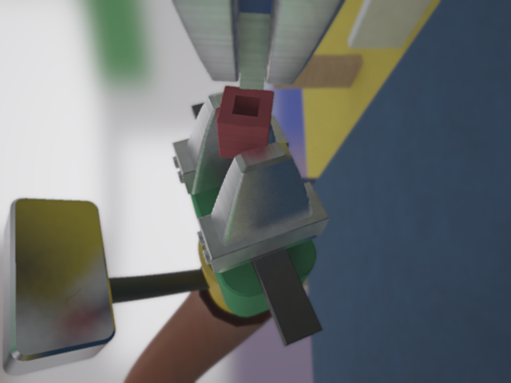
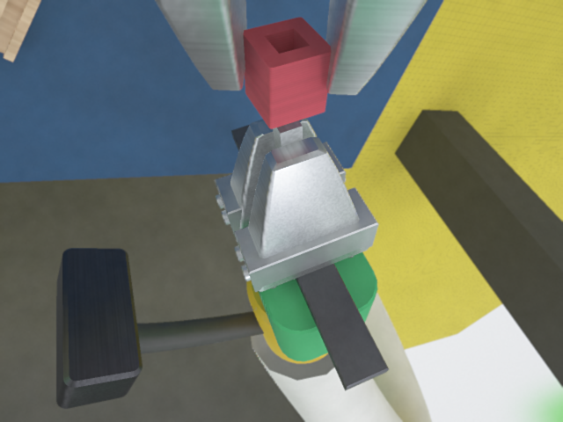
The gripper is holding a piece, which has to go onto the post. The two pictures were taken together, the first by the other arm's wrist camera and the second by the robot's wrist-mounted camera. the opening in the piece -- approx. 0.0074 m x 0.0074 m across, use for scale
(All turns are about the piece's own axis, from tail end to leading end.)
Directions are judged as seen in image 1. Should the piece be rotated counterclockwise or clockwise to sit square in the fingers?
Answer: Counterclockwise
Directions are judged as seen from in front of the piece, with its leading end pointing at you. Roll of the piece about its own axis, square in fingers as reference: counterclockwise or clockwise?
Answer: Clockwise
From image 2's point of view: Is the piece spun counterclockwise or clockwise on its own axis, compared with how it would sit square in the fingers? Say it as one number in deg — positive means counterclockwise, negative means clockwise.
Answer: 28
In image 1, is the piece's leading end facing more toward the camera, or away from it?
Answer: Toward
